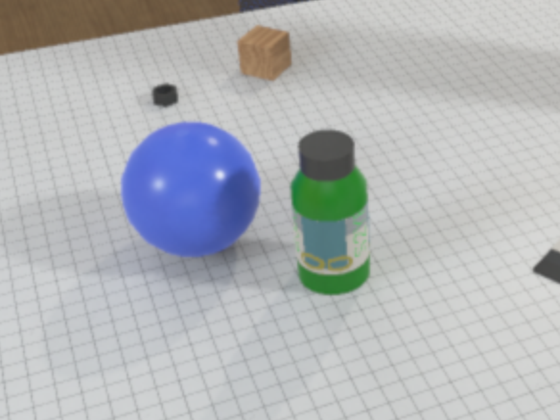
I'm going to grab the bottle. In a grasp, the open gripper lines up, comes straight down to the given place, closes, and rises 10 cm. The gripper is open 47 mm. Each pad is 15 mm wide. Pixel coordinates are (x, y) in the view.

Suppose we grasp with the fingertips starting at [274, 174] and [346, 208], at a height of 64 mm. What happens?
It slips out of the fingers as they lift.
